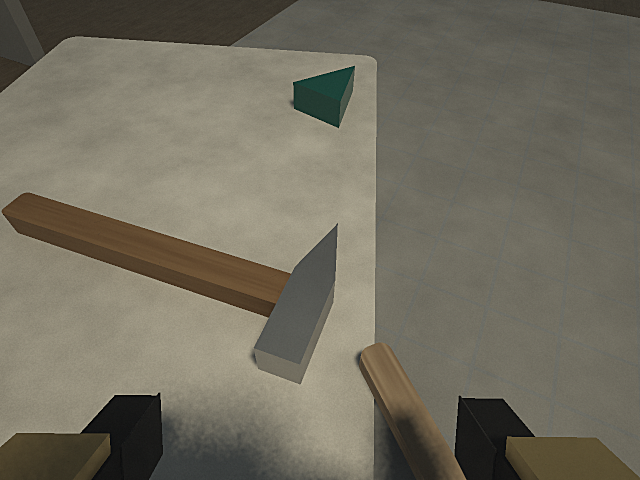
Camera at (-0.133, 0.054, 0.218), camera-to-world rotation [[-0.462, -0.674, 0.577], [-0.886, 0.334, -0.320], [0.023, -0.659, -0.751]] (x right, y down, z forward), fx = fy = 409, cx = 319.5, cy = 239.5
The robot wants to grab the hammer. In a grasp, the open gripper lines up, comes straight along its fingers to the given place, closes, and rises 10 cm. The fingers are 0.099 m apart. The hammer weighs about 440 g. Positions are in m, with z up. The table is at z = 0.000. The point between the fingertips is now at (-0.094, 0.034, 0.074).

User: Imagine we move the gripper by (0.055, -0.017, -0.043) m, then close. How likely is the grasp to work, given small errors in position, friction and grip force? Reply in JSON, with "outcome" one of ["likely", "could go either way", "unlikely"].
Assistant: {"outcome": "could go either way"}
